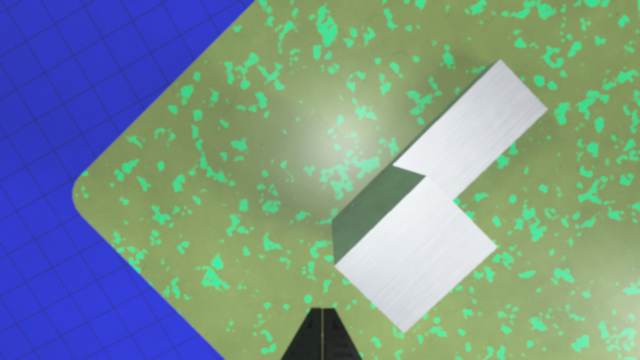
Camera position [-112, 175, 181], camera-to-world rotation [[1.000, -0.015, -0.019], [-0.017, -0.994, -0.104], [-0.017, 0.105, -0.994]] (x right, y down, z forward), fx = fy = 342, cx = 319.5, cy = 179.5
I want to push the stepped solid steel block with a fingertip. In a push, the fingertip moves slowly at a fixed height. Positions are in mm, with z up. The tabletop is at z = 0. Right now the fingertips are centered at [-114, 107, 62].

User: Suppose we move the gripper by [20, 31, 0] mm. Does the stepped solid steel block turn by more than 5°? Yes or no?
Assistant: Yes

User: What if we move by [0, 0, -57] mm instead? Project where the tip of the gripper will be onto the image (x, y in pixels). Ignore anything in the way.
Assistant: [323, 271]

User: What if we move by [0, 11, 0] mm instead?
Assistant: [322, 300]

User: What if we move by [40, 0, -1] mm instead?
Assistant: [431, 327]

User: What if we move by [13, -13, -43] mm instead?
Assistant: [350, 306]

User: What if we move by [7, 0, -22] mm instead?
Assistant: [338, 302]

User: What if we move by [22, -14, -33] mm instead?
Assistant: [371, 319]
